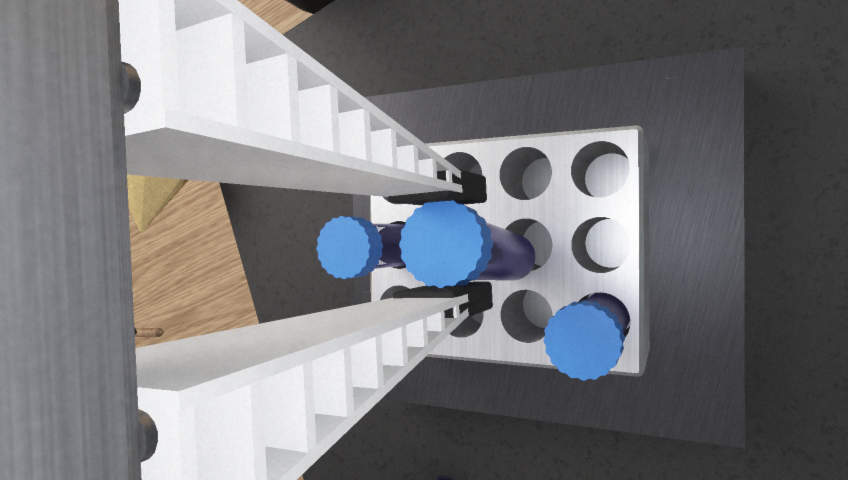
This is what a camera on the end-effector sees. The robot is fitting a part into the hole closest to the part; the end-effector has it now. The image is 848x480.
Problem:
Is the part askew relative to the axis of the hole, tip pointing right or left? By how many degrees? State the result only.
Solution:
Left, 2 degrees

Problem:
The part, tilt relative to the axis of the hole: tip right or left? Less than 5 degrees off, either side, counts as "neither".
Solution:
neither

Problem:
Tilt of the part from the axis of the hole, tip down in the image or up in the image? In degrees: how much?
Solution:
Down, 5 degrees

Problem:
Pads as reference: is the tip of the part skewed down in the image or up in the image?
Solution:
Down

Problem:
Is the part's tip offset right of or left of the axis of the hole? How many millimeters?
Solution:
Left, 4.7 mm

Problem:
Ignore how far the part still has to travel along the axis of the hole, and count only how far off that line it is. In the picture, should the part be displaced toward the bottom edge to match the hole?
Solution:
No

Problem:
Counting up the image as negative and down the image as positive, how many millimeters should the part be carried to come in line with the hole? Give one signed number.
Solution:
-5.2 mm
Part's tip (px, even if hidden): (512,257)
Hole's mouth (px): (525,244)
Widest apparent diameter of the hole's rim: 53 px
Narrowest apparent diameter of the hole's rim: 52 px
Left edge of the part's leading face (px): (491,256)
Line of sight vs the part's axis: 14 degrees
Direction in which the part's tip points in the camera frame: [0.38, 0.07, 0.92]
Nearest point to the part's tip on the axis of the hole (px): (523,245)
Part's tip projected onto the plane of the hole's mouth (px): (515,256)
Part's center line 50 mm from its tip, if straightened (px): (473,263)
